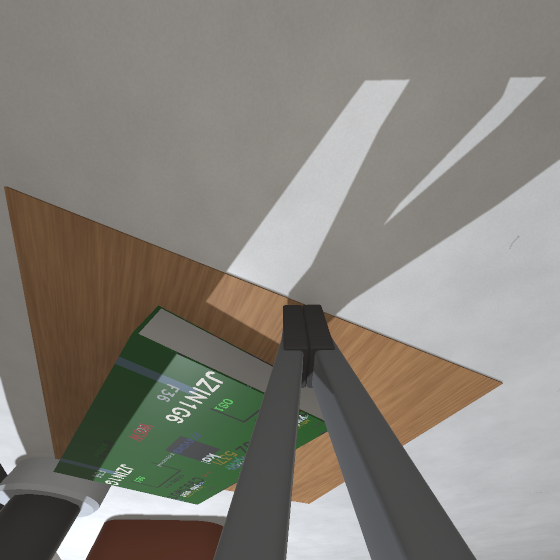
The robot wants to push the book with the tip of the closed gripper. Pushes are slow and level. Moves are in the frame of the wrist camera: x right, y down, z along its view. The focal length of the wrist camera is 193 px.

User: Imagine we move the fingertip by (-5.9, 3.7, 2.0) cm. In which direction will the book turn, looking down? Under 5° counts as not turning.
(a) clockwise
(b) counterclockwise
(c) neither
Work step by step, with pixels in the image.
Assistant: The push goes from (301, 323) to (203, 375).
In the image, it goes mostly left.
The center of mass is at (183, 435). Projected to the push's height, it's at (187, 426).
The push's line passes above the center of mass.
Pushing left, above the center of mass, turns it counterclockwise.
Answer: b
